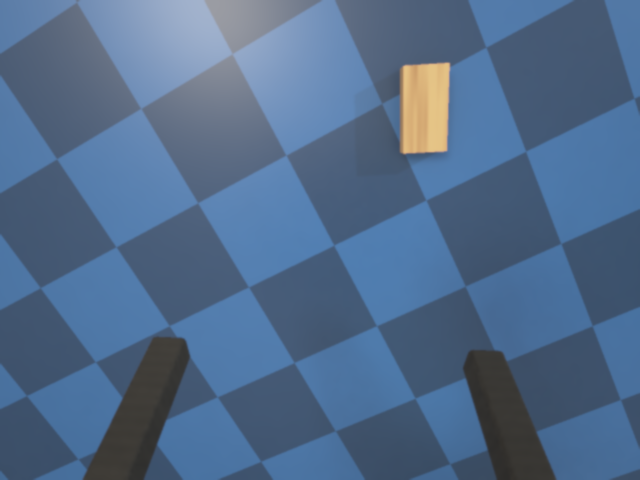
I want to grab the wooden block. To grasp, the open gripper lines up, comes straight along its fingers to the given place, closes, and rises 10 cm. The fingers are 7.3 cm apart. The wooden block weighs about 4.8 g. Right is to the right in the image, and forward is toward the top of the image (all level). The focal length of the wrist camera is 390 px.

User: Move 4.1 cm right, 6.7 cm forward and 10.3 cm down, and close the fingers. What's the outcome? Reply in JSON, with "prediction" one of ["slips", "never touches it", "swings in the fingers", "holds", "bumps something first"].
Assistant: {"prediction": "holds"}

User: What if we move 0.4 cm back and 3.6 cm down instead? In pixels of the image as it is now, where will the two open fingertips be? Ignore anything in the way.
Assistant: (225, 304) and (430, 312)

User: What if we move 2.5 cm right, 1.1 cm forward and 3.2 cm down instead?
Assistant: (291, 269) and (511, 277)

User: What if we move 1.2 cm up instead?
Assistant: (170, 374) and (481, 387)

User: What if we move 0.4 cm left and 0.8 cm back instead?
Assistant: (176, 372) and (446, 384)
